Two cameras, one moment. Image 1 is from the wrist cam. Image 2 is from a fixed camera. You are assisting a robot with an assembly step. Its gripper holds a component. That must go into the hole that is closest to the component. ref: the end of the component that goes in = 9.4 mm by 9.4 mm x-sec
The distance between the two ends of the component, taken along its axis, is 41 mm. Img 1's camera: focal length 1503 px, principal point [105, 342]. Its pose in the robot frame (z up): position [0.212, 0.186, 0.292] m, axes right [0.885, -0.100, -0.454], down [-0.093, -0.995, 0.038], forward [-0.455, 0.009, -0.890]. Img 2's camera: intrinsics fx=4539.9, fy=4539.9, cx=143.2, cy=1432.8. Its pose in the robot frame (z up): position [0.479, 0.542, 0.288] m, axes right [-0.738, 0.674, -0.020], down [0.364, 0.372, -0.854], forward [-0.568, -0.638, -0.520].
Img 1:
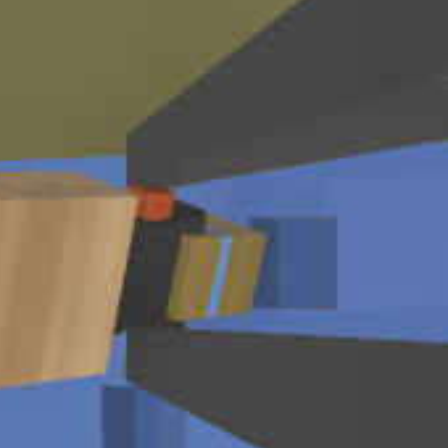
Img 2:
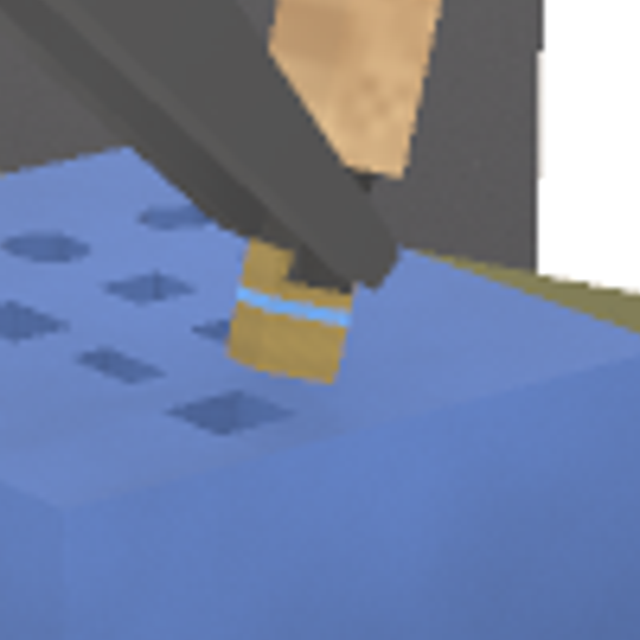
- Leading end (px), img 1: [229, 261]
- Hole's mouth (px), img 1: [292, 262]
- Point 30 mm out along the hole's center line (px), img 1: [188, 259]
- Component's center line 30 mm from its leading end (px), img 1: [37, 275]
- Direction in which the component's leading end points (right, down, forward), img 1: [0.71, -0.08, 0.70]
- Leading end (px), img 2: [279, 371]
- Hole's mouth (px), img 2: [230, 412]
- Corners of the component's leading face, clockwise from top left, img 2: [227, 357], [301, 371], [332, 384], [256, 370]
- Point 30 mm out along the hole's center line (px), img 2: [227, 134]
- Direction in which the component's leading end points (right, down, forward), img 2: [-0.21, 0.93, 0.30]
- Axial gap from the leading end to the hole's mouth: 3.3 mm
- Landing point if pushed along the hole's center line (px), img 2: [279, 400]
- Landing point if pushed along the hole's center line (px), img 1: [239, 261]

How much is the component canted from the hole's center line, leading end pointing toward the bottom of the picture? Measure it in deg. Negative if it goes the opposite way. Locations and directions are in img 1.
-3.7

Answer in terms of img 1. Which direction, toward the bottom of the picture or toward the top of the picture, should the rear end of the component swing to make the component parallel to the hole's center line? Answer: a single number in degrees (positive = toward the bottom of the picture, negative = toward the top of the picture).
-3.7

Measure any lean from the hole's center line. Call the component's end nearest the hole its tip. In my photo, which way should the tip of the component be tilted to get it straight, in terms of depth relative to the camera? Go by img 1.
Away from the camera

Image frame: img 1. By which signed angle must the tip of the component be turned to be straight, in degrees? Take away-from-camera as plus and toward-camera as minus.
+18.4°

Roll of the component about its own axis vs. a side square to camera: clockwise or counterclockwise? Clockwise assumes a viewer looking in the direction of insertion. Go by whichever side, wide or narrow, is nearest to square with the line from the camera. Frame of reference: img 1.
Clockwise

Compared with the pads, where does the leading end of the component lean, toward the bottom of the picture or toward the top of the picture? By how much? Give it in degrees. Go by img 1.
Up, 3.8°

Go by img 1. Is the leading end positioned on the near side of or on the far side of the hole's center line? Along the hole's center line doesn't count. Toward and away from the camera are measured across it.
Far side

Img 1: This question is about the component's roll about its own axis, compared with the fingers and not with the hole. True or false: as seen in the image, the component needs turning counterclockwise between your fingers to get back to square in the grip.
True

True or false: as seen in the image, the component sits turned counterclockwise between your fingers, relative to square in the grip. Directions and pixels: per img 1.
False

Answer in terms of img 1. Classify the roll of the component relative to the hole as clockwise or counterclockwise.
Clockwise

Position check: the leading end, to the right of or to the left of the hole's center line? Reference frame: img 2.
Right

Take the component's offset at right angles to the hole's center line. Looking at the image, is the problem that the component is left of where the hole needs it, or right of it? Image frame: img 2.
It's right of it.

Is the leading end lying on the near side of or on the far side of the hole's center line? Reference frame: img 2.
Far side

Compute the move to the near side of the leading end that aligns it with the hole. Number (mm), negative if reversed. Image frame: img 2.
3.9

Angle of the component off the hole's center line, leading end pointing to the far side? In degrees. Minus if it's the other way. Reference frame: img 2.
-13.9
